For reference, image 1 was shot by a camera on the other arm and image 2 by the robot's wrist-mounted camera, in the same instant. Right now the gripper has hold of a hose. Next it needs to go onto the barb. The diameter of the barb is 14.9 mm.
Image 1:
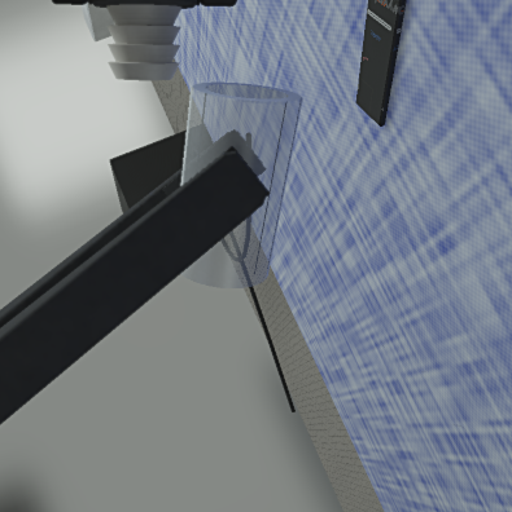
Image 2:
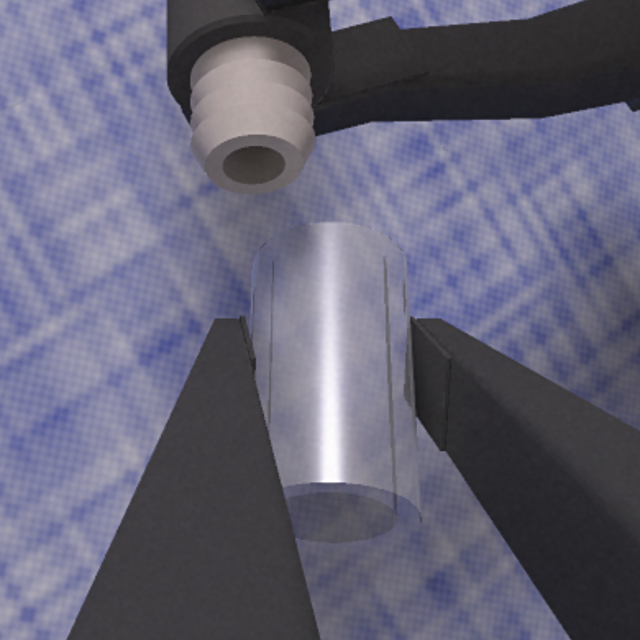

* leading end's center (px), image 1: (246,91)
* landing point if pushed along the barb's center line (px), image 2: (328,260)

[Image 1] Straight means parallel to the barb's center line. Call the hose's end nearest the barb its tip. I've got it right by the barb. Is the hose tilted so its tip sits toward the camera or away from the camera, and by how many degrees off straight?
Tip toward the camera, 4°

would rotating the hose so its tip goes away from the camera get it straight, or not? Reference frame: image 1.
yes
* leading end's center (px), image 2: (329,268)
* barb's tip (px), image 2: (253,165)
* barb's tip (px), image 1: (143,78)
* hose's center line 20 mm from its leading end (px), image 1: (231,195)
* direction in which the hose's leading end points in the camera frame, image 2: [0.07, -0.84, 0.53]
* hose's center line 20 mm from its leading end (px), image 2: (330,397)
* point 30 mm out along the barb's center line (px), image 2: (263,397)

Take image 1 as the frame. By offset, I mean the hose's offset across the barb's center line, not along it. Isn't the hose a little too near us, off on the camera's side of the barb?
Yes

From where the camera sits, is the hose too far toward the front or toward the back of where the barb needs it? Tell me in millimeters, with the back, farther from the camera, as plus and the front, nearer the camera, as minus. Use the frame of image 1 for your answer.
-13 mm
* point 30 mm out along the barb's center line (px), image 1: (142,218)
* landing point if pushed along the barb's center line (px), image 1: (247,84)

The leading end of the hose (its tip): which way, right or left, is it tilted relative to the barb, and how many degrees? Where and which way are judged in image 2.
Right, 3°

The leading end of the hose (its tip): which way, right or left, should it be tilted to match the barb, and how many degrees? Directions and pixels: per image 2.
Left, 3°
